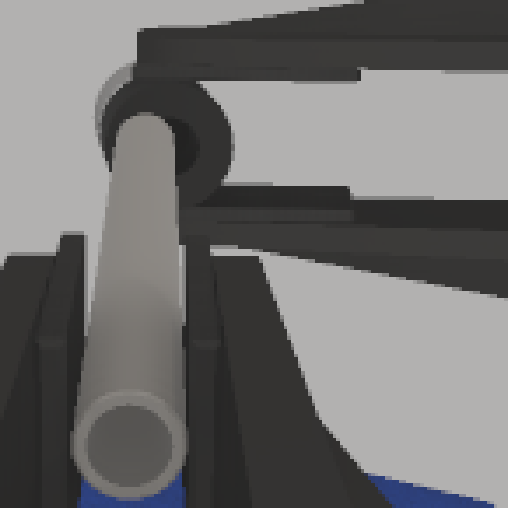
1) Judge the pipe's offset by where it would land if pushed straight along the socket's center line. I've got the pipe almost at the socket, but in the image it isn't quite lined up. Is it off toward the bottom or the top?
top
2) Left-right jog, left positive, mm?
-3.8 mm
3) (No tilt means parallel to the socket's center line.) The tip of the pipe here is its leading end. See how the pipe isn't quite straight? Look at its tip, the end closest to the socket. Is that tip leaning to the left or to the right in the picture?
Right
